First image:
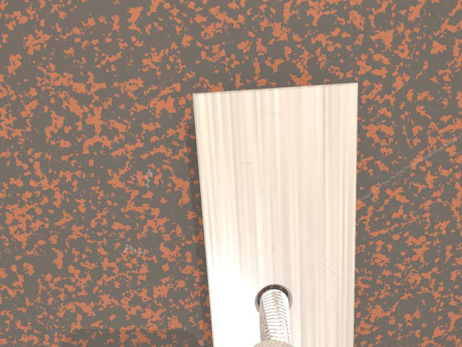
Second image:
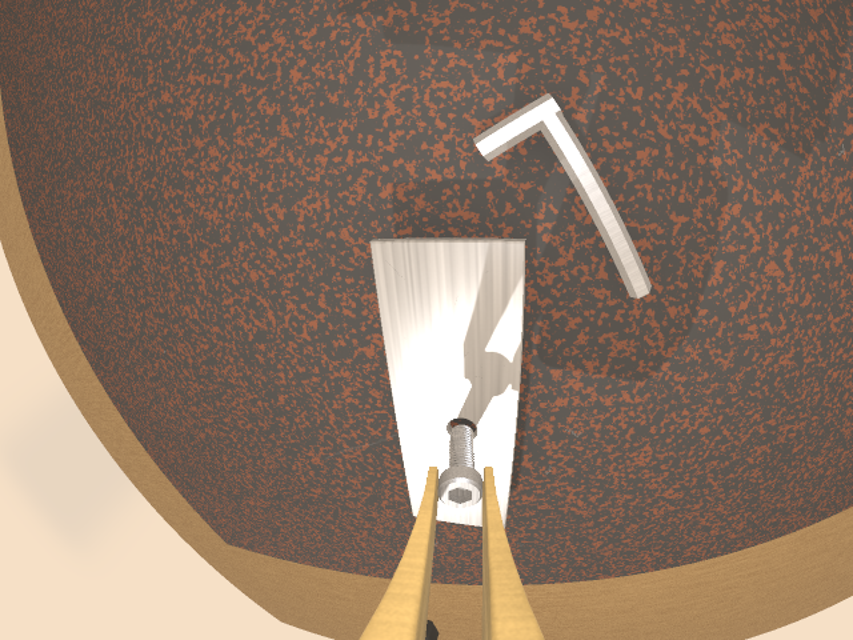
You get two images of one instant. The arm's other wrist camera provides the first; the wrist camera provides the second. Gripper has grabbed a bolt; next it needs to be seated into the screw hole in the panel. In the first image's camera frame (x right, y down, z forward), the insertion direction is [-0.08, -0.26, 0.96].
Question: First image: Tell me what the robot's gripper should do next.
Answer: Swing the bolt's tail end 11° right and 3° to the near side, pivoting on its tip. Move the bolt 0.8 mm to the far side. Then guide it straight in.
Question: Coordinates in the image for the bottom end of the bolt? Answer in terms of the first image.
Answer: (274, 300)
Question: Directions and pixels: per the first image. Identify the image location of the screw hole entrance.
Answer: (273, 301)
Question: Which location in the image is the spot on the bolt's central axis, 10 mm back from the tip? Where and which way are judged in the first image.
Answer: (274, 324)
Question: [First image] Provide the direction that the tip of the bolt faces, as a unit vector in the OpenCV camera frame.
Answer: [0.09, -0.36, 0.93]
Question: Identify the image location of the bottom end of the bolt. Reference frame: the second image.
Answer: (461, 433)
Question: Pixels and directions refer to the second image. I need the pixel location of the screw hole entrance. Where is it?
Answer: (462, 429)
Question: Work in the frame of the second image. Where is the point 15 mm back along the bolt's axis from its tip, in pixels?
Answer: (461, 463)
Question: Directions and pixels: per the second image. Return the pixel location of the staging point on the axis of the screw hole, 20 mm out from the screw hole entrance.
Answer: (449, 474)
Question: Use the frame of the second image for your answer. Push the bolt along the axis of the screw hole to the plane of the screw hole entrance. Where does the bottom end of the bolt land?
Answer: (462, 431)
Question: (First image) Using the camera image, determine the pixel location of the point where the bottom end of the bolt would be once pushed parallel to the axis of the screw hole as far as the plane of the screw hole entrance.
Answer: (273, 298)
